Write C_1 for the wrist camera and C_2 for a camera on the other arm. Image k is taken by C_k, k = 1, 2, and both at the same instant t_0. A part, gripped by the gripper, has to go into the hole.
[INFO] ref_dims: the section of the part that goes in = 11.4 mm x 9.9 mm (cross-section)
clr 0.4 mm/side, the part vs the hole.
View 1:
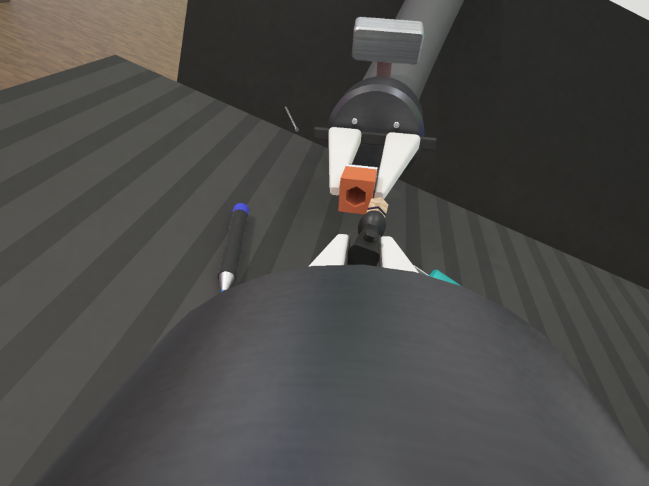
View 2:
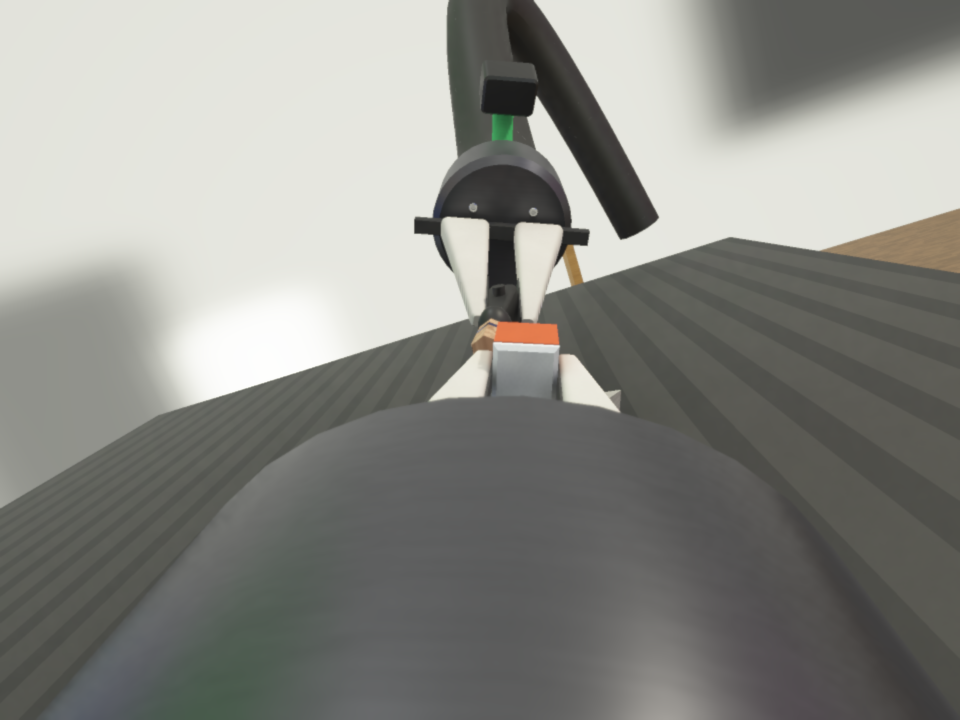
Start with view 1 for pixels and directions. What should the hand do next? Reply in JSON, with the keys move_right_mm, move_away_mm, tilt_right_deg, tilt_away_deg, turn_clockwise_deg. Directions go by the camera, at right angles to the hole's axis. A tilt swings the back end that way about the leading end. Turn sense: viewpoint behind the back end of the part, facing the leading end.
{"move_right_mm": -13.3, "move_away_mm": 0.1, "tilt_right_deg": 3, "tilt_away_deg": 0, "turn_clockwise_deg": -12}
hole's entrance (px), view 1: x=355, y=196
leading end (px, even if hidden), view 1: x=378, y=205
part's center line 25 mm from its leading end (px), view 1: x=371, y=226
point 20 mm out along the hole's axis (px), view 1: x=351, y=212
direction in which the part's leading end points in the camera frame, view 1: [0.24, -0.49, 0.84]
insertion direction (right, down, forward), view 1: [0.19, -0.51, 0.84]
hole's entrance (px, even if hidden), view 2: x=525, y=353
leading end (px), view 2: x=486, y=350
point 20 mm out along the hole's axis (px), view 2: x=526, y=334
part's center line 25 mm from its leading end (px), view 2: x=495, y=328
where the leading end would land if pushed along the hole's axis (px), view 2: x=485, y=355
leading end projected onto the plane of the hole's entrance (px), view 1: x=378, y=202

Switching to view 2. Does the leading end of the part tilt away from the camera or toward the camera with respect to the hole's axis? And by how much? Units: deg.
1 degree away

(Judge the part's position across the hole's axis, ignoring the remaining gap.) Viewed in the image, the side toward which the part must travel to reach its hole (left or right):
Right
